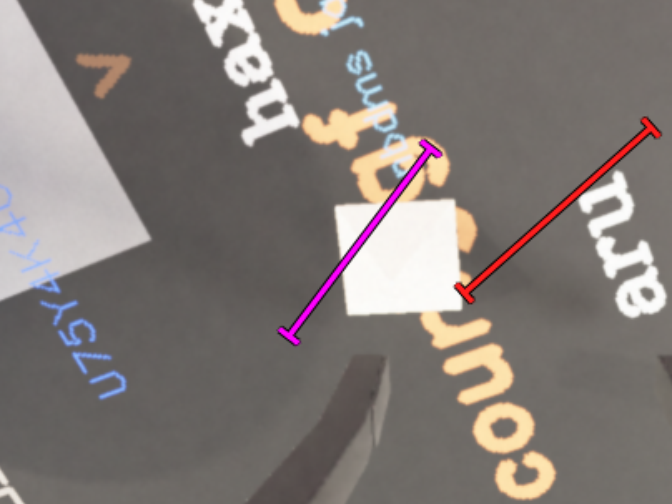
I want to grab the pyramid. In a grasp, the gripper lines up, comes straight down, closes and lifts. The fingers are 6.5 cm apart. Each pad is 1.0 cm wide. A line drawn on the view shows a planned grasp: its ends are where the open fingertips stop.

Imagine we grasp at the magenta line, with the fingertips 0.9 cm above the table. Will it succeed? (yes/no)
no
